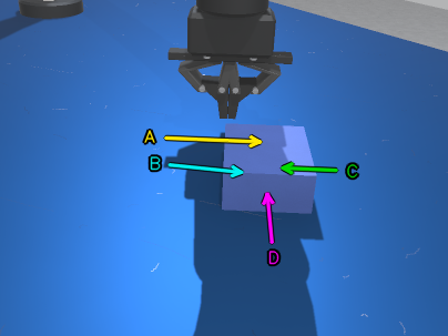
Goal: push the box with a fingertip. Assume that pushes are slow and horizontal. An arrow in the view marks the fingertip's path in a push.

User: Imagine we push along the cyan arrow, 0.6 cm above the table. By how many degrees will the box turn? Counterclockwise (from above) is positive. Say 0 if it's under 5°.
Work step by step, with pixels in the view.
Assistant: The push goes from (169, 164) to (241, 172).
In the view, it goes mostly right.
The center of mass is at (265, 165). Projected to the push's height, it's at (264, 175).
The push's line passes through the center of mass.
Pushing right, through the center of mass, slides it with almost no turn.
Answer: 0
